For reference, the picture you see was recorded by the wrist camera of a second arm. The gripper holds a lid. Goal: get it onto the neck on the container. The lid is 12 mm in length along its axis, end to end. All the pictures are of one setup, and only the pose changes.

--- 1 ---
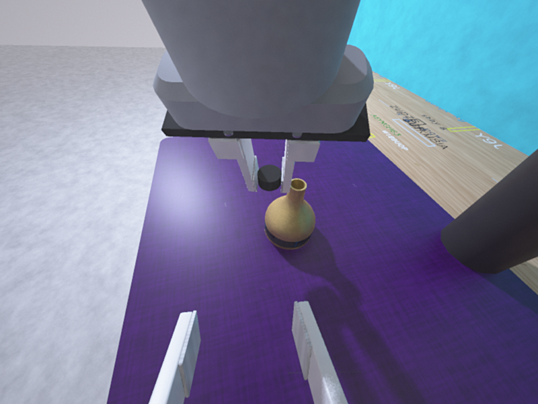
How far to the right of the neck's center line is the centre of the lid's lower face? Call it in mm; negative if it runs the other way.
-26

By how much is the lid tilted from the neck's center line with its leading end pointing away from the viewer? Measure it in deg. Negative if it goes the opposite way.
5.3

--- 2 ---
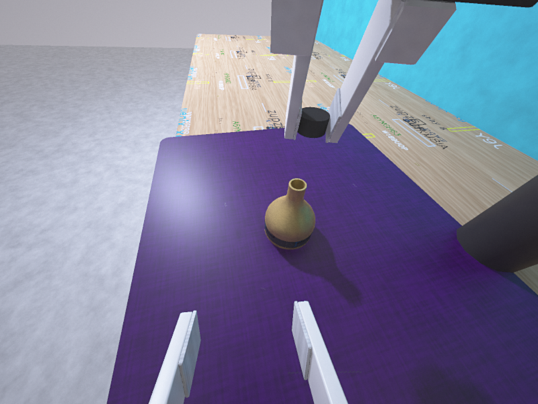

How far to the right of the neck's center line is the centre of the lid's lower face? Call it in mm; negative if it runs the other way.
0

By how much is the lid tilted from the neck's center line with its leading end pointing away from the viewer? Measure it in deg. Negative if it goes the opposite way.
0.0

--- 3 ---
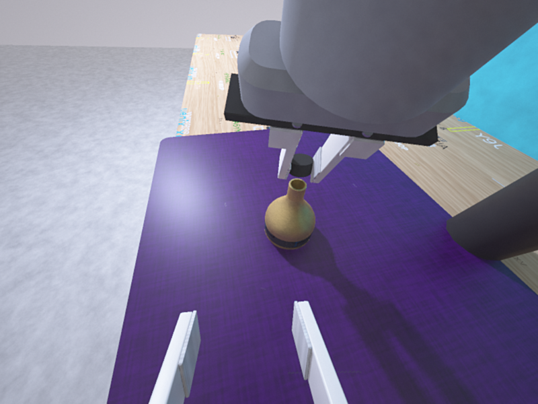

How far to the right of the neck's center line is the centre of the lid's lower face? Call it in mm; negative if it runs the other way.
-1

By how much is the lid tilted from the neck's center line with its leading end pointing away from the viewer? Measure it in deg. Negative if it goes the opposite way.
-7.2
